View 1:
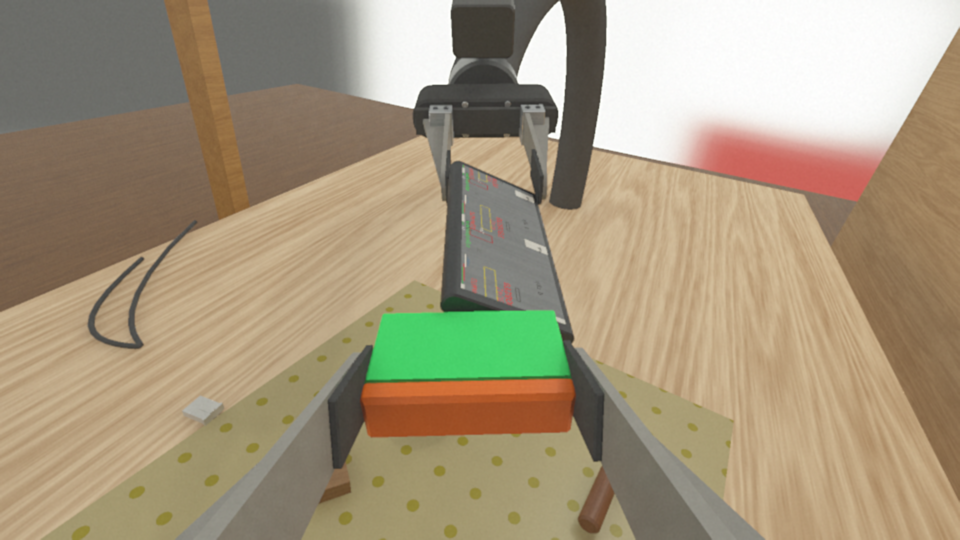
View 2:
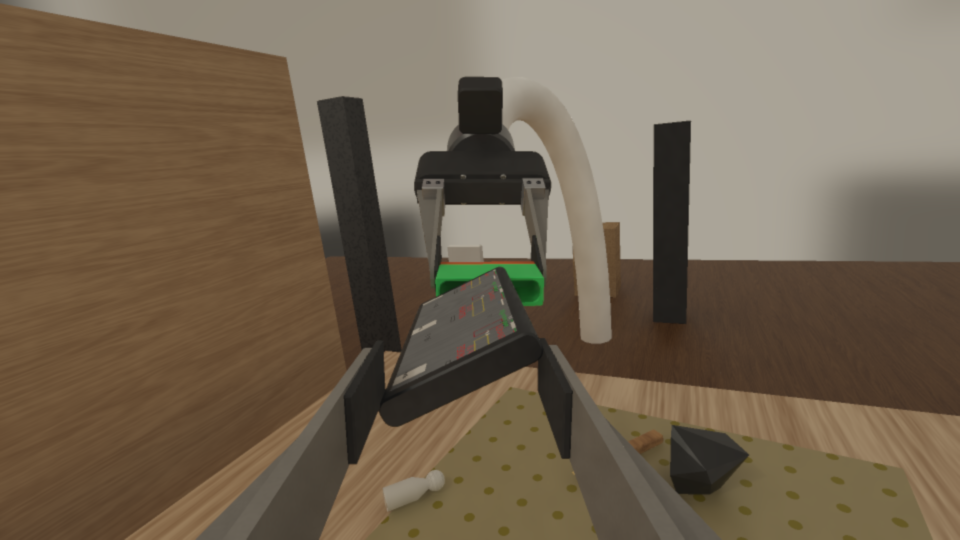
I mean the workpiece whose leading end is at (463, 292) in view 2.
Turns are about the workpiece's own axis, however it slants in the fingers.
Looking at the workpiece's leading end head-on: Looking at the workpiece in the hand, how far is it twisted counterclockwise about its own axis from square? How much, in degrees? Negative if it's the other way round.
-26
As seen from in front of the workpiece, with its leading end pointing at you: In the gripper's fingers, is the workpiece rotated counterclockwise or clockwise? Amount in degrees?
clockwise, 26 deg
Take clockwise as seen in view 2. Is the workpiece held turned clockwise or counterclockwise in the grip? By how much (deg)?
counterclockwise, 26 deg
